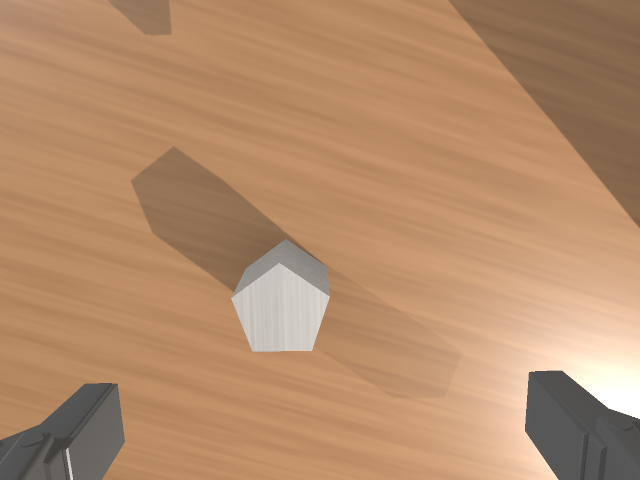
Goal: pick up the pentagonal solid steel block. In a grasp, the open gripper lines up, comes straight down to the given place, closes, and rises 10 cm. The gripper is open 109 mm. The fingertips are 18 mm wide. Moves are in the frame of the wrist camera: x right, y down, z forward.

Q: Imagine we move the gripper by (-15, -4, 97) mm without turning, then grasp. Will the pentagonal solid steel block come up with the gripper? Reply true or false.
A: true

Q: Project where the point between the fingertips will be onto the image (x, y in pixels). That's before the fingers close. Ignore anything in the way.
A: (289, 328)

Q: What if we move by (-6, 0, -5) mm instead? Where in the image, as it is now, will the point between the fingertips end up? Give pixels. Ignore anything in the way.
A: (300, 412)

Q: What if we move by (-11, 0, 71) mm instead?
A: (294, 349)

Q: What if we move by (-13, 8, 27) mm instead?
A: (284, 404)

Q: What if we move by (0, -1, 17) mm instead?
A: (323, 384)

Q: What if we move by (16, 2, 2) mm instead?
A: (384, 412)

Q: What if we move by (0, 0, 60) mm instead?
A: (322, 355)

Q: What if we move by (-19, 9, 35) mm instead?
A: (267, 399)
